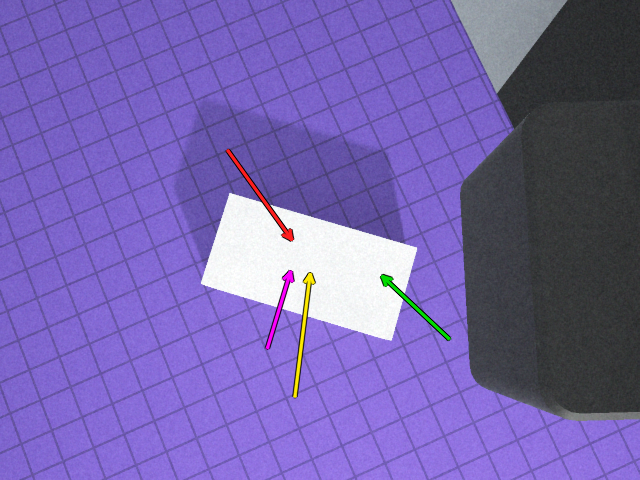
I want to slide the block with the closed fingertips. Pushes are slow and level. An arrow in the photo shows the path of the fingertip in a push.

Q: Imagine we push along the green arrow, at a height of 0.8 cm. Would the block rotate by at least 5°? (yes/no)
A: yes
